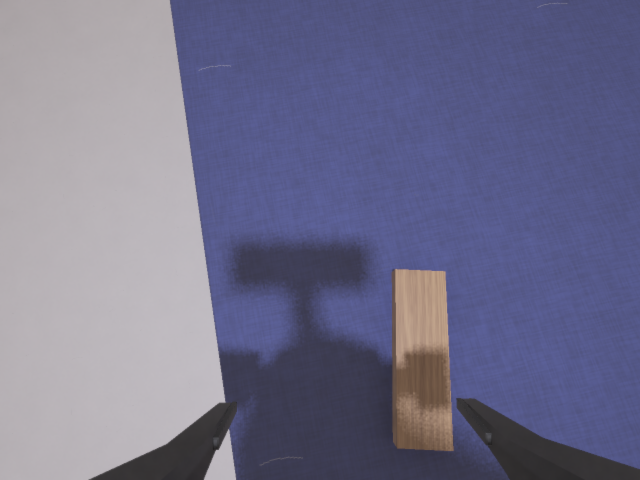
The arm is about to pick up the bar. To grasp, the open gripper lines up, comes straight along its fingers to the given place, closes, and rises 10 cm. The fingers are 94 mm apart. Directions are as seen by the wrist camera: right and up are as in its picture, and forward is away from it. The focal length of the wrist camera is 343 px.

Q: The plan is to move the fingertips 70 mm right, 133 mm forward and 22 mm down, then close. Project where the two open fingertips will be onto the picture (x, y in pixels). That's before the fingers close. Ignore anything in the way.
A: [361, 354] and [476, 352]

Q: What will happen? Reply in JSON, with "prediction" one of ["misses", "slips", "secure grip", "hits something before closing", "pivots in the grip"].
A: {"prediction": "secure grip"}
